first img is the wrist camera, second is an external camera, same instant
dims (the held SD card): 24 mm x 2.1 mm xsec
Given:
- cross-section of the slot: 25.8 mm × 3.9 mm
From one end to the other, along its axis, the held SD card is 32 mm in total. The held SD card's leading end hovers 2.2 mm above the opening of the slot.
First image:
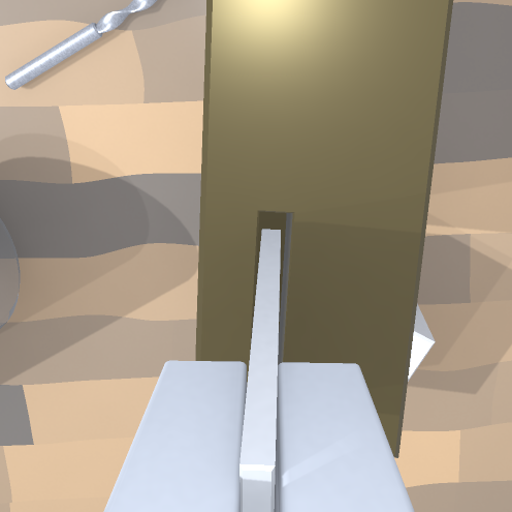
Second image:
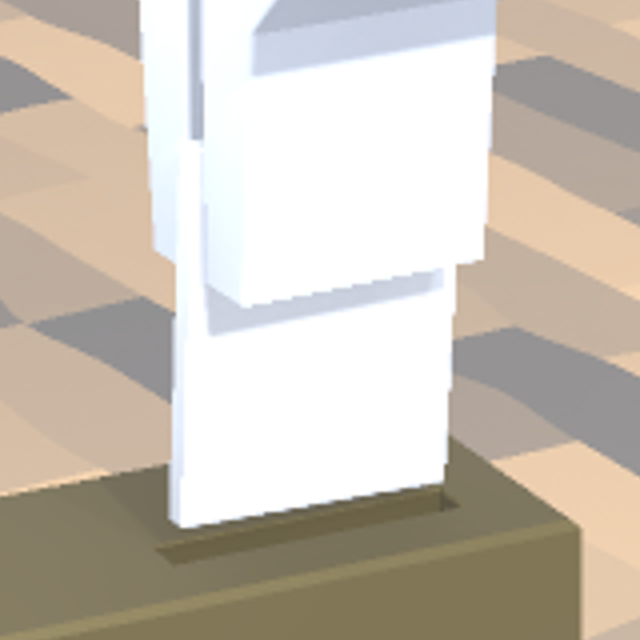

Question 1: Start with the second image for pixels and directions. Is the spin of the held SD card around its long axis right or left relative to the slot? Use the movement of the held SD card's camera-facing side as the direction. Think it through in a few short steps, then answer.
Across its leading end, its midline runs from [175, 525] to [437, 477]
Matched to the slot, that would run from [172, 523] to [440, 480]
So it's rolled about 2° right
Final answer: Right

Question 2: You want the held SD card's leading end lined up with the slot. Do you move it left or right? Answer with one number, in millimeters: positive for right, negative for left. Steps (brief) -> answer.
Leading end at [308, 501], slot at [309, 526]
Gap along the axis ≈ 2.2 mm
Pushed straight in, it lands at [308, 526]
Its miss has a component of 1.0 px left
Scale that way ≈ 12.47 px/mm
Offset = 1.0 / 12.47 = 0.1 mm
Final answer: 0.1

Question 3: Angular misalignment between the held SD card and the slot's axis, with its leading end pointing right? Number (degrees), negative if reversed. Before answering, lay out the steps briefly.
Leading end at [308, 501]
10 mm back along its center line: [312, 386]
If it were straight, that would be at [306, 386]
The difference has a component of 6.1 px right
At about 12.62 px/mm, that's 6.1 / 12.62 = 0.5 mm
Its back end leans asin(0.5 / 10) = 3° that way, so its leading end points left
Final answer: -3
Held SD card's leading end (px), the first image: [269, 323]
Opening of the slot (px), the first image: [270, 314]
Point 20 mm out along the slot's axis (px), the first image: [270, 439]
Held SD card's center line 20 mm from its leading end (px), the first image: [262, 465]
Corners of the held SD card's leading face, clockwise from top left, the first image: [262, 228], [280, 228], [277, 410], [259, 410]
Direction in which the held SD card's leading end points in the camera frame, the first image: [0.04, -0.25, 0.97]
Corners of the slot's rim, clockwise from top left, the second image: [154, 546], [439, 489], [462, 505], [174, 564]
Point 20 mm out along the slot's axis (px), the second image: [306, 294]
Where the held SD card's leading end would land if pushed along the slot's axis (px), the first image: [269, 313]

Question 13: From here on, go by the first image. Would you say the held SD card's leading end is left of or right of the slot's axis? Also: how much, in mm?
0.0 mm
